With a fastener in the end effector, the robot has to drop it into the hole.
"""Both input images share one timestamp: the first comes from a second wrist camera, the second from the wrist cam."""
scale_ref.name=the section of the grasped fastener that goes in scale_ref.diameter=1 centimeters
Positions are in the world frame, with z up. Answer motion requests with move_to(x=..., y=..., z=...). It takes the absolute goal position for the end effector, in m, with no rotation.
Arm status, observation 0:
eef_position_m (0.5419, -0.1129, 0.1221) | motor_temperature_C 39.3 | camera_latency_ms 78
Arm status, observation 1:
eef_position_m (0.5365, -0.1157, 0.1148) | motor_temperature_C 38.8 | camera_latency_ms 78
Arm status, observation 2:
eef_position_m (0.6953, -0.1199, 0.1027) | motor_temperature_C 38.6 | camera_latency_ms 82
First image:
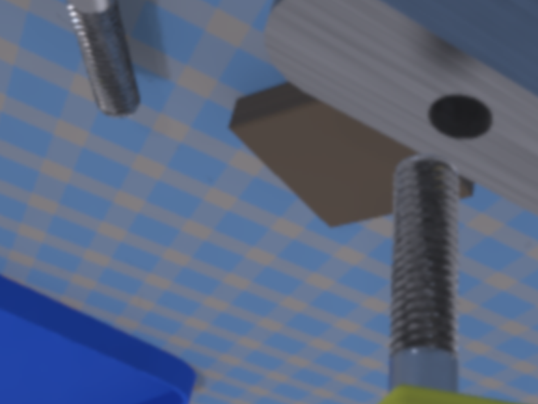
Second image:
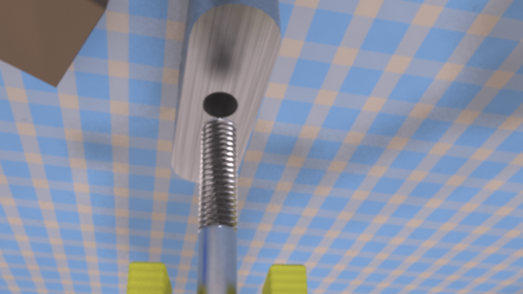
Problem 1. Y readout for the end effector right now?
-0.1199 m
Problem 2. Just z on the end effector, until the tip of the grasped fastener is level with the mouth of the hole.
move_to(x=0.6953, y=-0.1199, z=0.0900)
